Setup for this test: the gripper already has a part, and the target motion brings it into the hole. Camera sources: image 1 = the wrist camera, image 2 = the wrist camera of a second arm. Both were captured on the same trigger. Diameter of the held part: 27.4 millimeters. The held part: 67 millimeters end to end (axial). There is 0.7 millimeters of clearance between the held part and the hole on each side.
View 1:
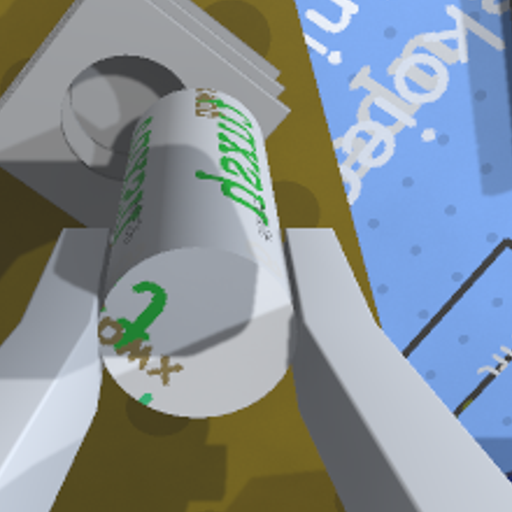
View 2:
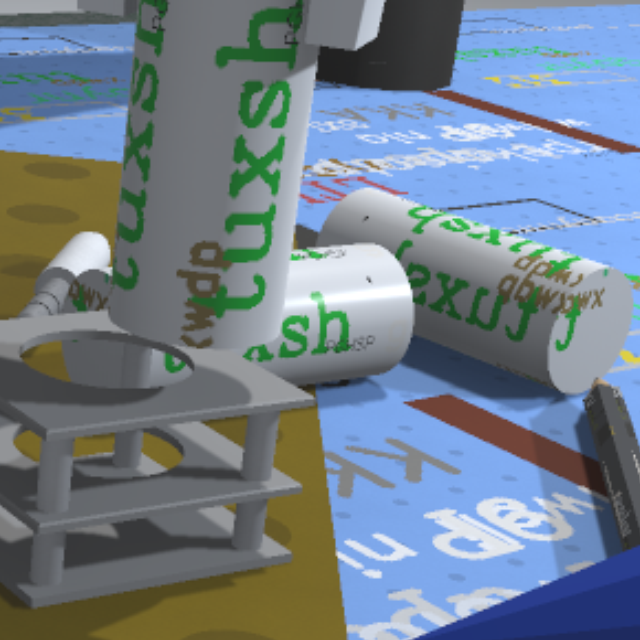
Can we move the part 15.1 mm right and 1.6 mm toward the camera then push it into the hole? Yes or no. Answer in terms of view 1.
No. That move goes the wrong way. Shift the part 15.1 mm left and 1.6 mm toward the camera. Then slide it straight in.
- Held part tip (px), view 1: [197, 151]
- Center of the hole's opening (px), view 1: [128, 120]
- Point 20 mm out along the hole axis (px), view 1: [120, 156]
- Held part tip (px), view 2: [194, 321]
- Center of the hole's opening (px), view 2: [106, 358]
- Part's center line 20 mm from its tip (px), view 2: [208, 195]
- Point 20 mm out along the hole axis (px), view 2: [118, 238]
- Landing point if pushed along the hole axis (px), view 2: [187, 381]
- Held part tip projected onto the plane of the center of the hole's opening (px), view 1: [197, 134]

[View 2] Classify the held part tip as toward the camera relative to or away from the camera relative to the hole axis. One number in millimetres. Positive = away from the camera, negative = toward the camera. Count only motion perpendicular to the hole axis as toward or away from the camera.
-7.3

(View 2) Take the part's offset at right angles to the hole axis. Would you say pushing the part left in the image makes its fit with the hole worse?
No

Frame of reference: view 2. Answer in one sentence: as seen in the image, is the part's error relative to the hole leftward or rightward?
Its error is rightward.
